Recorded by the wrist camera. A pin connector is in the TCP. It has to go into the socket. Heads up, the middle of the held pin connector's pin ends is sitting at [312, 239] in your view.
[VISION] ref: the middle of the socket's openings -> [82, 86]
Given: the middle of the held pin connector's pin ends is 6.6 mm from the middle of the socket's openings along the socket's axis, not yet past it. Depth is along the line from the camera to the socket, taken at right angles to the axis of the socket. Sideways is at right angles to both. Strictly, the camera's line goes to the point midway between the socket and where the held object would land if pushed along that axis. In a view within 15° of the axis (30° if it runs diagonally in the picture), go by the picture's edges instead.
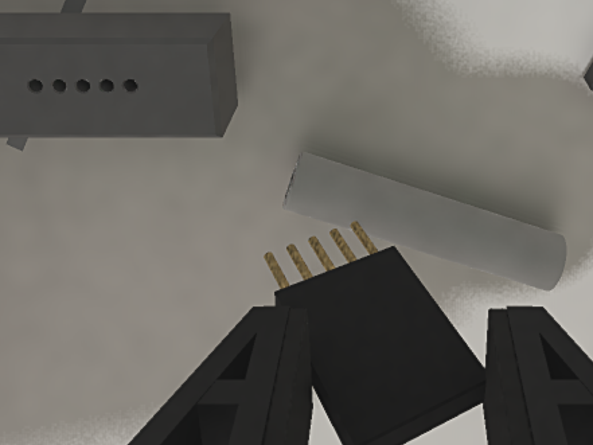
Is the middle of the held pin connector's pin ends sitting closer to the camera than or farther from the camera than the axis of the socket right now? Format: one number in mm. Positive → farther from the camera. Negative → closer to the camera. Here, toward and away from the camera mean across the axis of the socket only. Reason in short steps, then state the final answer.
Leading end at [312, 239], socket at [82, 86]
Gap along the axis ≈ 6.6 mm
Pushed straight in, it lands at [316, 214]
Its miss has a component of 20.0 px farther from the camera
Scale that way ≈ 5.69 px/mm
Offset = 20.0 / 5.69 = 3.5 mm
Answer: 3.5

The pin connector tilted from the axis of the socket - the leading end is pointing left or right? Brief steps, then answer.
Leading end at [312, 239]
30 mm back along its center line: [413, 403]
If it were straight, that would be at [283, 399]
The difference has a component of 128.4 px right
At about 8.28 px/mm, that's 128.4 / 8.28 = 15.5 mm
Its tail end leans asin(15.5 / 30) = 31° that way, so its leading end points left
Answer: left
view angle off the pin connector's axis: 50°
